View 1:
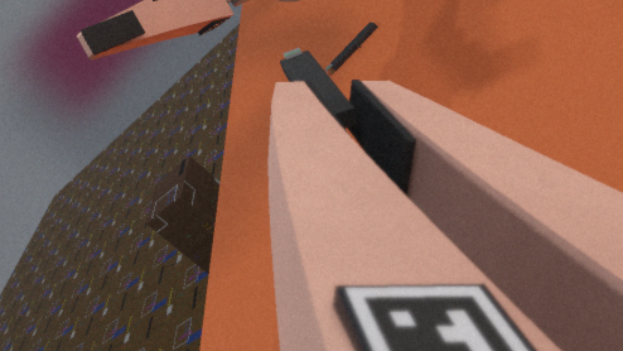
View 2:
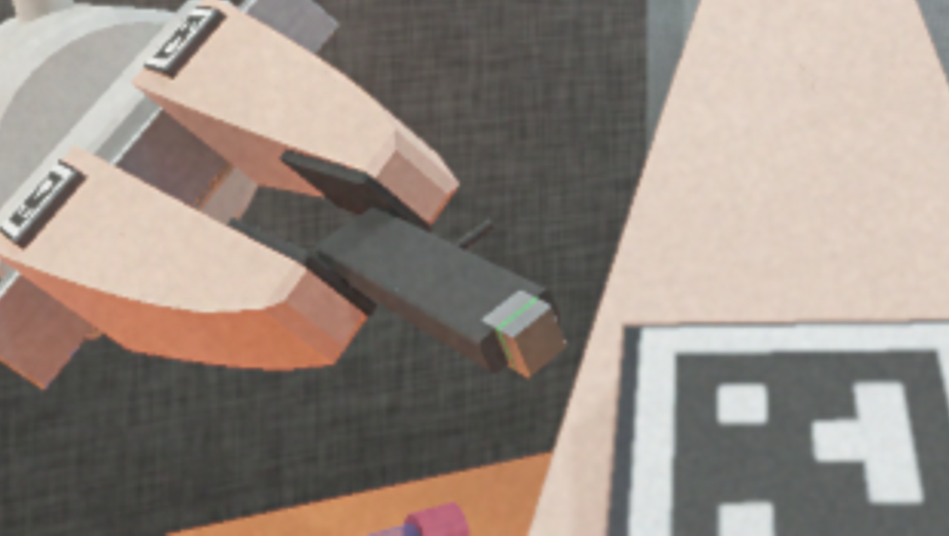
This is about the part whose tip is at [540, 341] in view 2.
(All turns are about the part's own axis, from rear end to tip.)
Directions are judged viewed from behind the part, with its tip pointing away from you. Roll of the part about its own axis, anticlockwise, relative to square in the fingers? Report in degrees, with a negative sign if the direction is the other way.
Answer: 22.1

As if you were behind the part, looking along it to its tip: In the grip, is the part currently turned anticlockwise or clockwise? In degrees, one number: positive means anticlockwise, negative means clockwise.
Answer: 22.1
